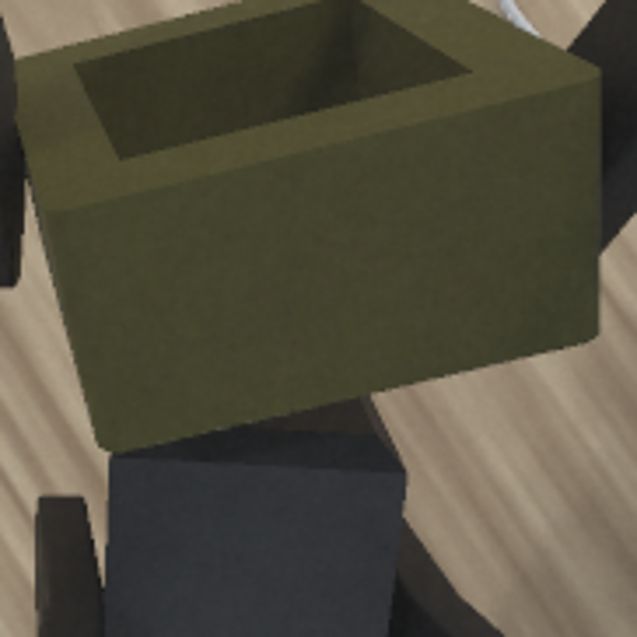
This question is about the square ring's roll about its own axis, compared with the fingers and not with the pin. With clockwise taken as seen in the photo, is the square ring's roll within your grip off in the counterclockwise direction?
Yes

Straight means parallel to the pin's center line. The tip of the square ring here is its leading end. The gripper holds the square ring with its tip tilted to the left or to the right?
The tip is tilted to the right.

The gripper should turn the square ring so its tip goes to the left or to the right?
So the tip goes to the left.

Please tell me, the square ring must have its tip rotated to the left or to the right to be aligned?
To the left.

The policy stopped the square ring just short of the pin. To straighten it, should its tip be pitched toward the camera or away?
Its tip should be pitched toward the camera.

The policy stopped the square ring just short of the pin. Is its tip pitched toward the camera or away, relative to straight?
Its tip is pitched away from the camera.

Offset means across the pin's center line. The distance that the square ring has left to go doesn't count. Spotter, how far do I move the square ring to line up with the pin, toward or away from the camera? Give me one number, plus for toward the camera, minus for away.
-1.2 mm

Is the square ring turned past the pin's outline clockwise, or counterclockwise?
counterclockwise

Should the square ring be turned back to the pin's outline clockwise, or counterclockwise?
clockwise

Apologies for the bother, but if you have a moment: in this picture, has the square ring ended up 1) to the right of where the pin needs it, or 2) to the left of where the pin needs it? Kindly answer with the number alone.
1

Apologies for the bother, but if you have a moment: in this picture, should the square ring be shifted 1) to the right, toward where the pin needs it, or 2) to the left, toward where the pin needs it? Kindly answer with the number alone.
2

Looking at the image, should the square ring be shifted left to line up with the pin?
Yes
